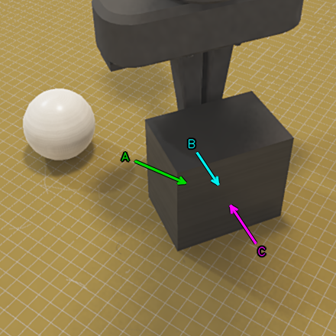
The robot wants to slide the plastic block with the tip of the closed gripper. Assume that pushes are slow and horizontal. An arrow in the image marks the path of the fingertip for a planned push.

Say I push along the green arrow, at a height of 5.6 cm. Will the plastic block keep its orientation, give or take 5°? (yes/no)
no
